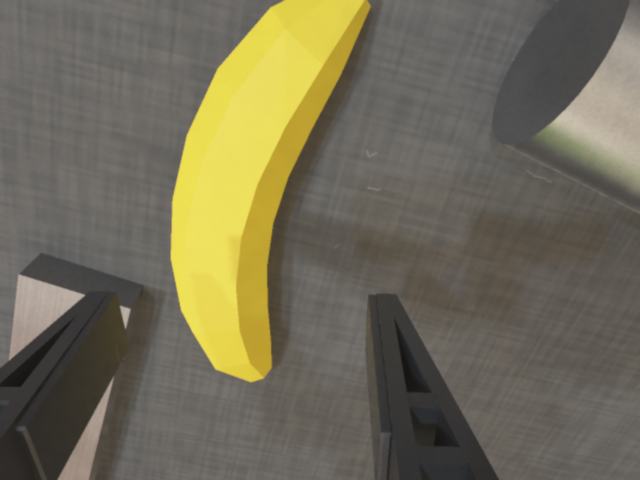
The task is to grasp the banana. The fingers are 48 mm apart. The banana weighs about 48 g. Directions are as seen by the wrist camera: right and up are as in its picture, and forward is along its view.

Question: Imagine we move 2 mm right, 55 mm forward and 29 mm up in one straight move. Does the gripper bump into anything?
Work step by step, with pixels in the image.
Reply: Path of the gripper's tip: [244, 321] to [276, 196]
Height above the table: 60 mm to -2 mm
After 40 mm, a finger hits the banana at [181, 251].
Answer: Yes.

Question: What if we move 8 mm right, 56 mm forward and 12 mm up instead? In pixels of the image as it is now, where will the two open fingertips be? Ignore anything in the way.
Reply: [218, 251] and [374, 252]

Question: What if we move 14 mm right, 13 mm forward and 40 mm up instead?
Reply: [210, 134] and [426, 133]

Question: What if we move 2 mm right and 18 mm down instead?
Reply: [134, 411] and [376, 415]

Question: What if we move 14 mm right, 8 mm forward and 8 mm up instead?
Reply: [203, 277] and [429, 279]

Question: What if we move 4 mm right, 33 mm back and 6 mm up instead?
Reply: [63, 314] and [421, 317]

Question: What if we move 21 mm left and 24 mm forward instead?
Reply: [73, 304] and [269, 306]
